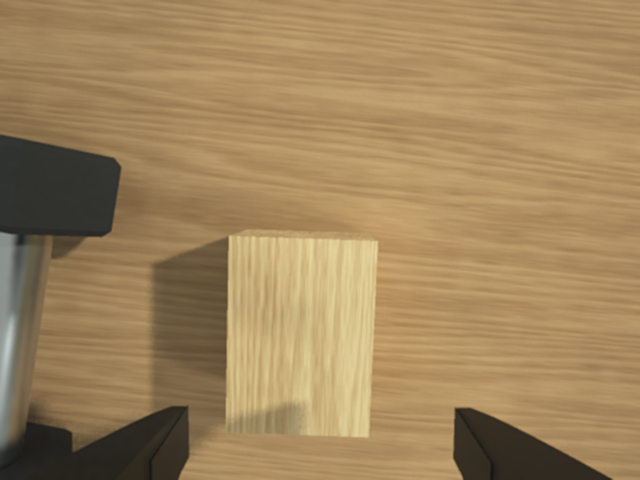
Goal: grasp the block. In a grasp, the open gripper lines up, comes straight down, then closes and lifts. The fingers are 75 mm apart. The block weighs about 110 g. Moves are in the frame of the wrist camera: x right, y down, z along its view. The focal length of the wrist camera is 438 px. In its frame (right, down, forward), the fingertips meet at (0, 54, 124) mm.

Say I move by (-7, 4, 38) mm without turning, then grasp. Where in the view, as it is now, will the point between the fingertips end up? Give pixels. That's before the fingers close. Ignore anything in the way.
(301, 399)

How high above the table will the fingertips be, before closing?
49 mm

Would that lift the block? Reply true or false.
false

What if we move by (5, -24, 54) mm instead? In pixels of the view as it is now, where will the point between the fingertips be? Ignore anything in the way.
(333, 314)

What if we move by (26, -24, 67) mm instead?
(380, 309)

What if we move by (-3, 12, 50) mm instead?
(312, 407)
